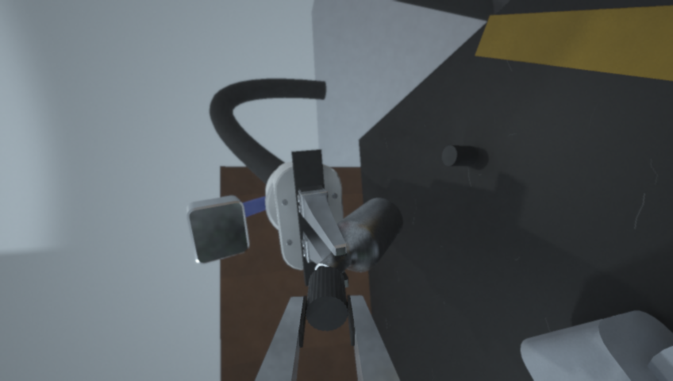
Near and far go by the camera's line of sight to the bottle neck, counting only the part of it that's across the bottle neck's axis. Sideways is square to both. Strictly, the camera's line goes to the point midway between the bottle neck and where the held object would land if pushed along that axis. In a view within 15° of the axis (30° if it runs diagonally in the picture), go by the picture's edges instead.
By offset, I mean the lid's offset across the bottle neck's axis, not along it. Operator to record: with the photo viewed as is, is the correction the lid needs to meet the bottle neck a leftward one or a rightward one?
Leftward

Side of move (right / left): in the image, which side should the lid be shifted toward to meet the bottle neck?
Left

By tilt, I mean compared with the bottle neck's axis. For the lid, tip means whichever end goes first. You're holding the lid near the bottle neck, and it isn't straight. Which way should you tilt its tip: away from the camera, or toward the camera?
toward

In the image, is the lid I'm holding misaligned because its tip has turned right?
No

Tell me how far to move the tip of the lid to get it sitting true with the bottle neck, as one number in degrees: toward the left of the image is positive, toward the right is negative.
-25°

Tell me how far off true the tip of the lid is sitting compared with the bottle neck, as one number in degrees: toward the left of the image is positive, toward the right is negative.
25°

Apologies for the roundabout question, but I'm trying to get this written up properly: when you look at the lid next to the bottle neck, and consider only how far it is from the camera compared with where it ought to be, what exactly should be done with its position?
Move it farther from the camera

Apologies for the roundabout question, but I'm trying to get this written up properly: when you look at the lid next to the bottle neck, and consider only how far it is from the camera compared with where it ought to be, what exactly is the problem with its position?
It's too close to the camera
